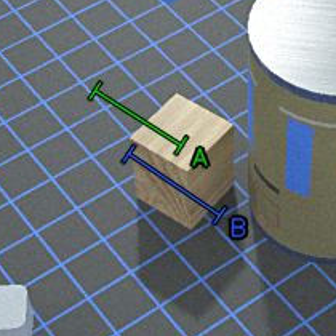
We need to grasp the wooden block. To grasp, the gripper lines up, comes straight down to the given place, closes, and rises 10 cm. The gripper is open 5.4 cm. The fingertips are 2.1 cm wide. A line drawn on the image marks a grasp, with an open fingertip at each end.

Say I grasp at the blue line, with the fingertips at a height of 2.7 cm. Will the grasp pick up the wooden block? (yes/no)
yes
